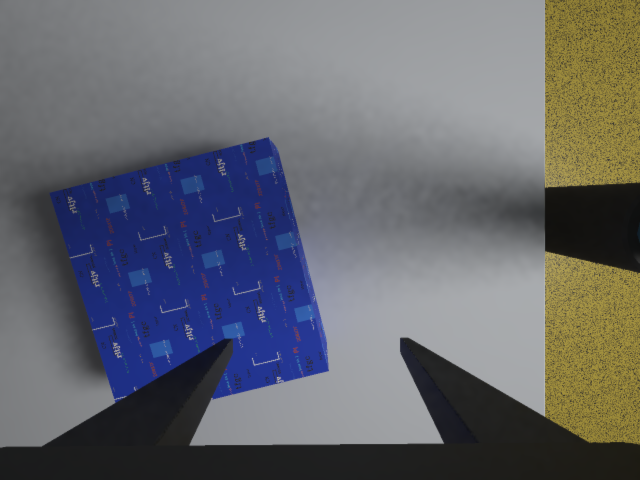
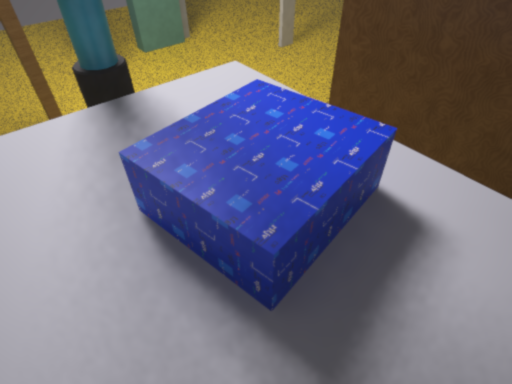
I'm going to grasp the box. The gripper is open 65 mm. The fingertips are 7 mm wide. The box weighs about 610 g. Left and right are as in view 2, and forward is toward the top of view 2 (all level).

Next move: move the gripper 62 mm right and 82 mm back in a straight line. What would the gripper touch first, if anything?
Nothing
